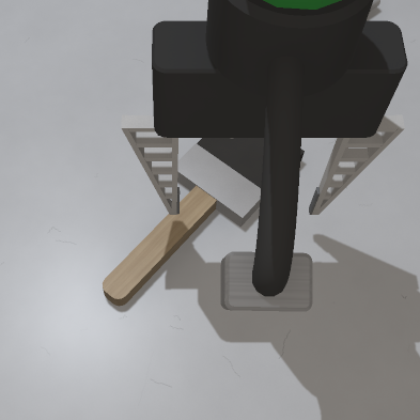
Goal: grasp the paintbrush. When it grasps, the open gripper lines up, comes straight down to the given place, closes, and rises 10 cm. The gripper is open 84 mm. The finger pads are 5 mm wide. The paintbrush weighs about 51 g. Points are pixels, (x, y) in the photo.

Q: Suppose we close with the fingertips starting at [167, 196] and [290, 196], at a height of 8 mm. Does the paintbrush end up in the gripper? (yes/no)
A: yes
